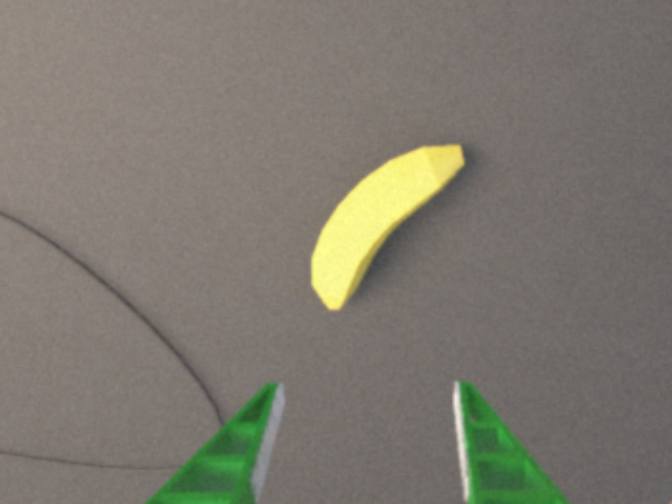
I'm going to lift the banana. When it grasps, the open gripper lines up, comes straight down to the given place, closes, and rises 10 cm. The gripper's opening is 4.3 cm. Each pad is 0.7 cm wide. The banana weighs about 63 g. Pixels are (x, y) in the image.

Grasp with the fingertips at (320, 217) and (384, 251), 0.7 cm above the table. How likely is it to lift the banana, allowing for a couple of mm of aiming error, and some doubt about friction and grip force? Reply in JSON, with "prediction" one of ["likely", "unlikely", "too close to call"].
{"prediction": "likely"}
